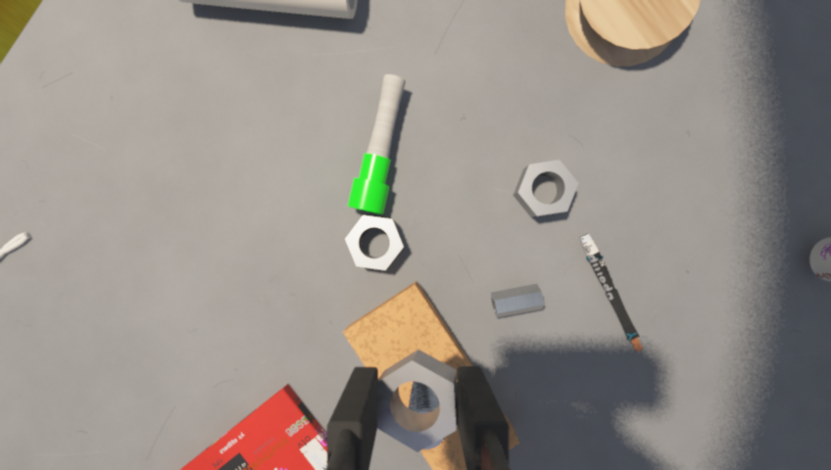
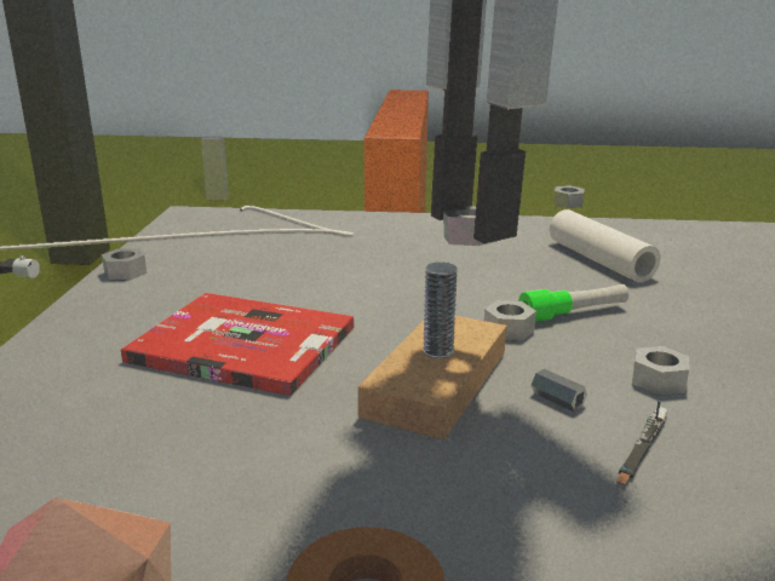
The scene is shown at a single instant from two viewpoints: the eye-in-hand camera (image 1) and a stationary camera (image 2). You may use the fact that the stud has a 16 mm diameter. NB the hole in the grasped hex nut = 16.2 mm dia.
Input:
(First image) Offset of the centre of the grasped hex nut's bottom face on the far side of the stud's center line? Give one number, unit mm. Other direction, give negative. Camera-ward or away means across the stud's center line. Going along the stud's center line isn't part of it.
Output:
-19.0
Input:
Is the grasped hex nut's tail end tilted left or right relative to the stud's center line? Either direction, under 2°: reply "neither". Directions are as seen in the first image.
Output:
Left
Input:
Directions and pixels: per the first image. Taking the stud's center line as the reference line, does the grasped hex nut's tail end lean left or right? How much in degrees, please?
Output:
6.8° left
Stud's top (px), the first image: [425, 430]
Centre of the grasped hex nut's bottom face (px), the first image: [421, 390]
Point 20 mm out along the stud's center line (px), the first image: [424, 459]
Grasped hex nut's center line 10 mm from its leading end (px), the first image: [416, 402]
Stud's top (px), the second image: [441, 267]
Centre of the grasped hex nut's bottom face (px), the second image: [472, 239]
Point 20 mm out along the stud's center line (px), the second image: [442, 227]
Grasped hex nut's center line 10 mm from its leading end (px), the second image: [471, 219]
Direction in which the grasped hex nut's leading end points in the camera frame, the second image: [0.06, 0.95, 0.29]
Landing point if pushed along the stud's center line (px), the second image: [471, 259]
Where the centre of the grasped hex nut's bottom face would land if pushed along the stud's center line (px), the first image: [422, 379]
